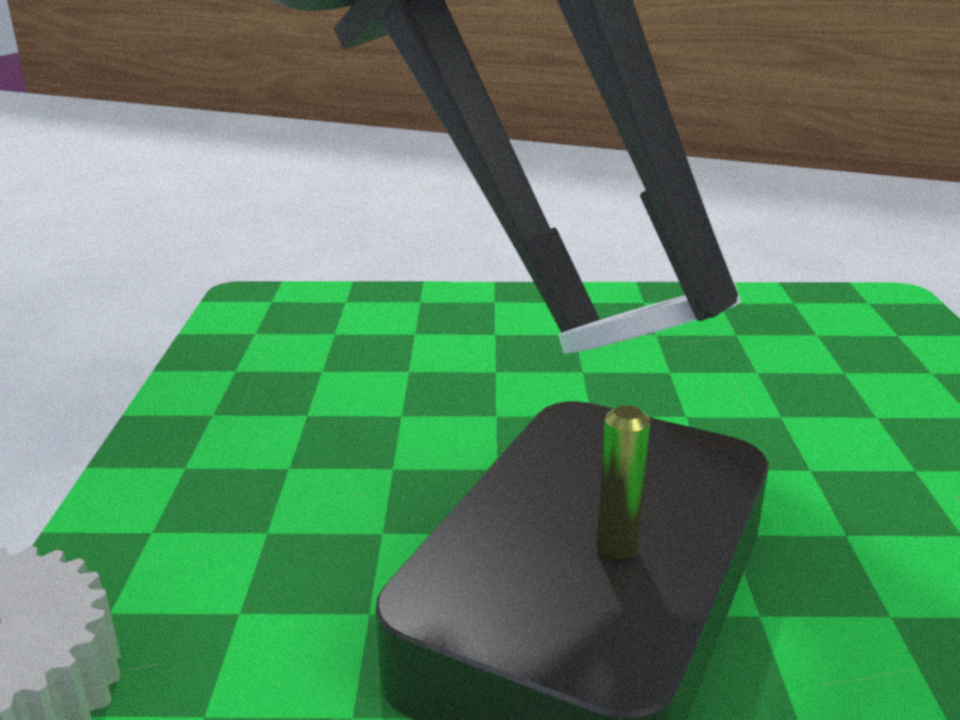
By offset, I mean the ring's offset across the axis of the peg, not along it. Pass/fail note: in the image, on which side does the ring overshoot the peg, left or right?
Right
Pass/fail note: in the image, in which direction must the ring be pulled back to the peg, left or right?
Left
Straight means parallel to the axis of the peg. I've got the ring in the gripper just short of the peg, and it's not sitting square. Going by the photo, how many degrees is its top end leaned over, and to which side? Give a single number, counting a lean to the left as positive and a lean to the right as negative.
21°
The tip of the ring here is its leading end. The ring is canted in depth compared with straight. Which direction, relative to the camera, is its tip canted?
Toward the camera
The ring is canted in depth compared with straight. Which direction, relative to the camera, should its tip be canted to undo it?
Away from the camera
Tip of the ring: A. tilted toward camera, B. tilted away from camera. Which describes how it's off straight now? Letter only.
A
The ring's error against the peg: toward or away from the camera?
Away
